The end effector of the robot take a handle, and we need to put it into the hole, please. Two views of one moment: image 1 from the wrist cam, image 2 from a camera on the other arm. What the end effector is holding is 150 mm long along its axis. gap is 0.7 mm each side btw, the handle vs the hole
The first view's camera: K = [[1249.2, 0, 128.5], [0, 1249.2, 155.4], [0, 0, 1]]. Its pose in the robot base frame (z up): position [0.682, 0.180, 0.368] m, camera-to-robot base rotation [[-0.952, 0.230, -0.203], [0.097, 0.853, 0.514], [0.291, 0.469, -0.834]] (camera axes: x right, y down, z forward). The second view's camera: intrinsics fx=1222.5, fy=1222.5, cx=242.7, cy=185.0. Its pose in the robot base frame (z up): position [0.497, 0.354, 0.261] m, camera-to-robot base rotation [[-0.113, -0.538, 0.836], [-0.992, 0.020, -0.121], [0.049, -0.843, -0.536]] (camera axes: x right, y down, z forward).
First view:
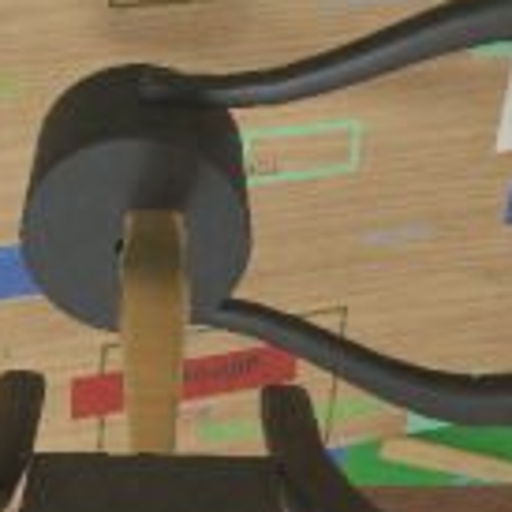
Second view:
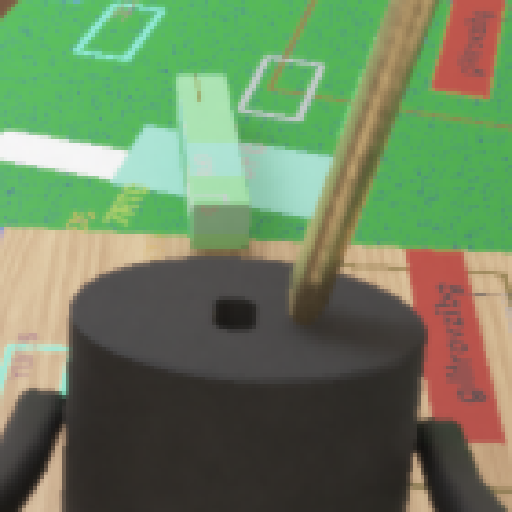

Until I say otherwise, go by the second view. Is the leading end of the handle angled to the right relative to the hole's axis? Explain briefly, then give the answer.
Leading end at (299, 315)
30 mm back along its center line: (374, 110)
If it were straight, that would be at (318, 99)
The difference has a component of 56.4 px to the right
At about 7.66 px/mm, that's 56.4 / 7.66 = 7.4 mm
Its tail end leans asin(7.4 / 30) = 14° that way, so its leading end points to the left
Final answer: no
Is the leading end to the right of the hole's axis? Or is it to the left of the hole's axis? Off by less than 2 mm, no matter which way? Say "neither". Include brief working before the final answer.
Leading end at (299, 315), hole at (235, 313)
Gap along the axis ≈ 0.8 mm
Pushed straight in, it lands at (298, 321)
Its miss has a component of 64.0 px to the right
Scale that way ≈ 7.3 px/mm
Offset = 64.0 / 7.3 = 8.8 mm
Final answer: right
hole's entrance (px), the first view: (146, 249)
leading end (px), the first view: (154, 216)
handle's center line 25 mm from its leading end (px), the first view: (153, 253)
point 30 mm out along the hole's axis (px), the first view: (144, 332)
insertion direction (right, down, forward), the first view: [0.03, -0.46, 0.89]
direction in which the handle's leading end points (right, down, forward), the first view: [0.02, -0.23, 0.97]
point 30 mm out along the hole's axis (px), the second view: (251, 98)
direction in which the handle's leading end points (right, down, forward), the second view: [-0.32, 0.92, 0.22]
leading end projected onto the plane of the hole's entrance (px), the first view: (154, 214)
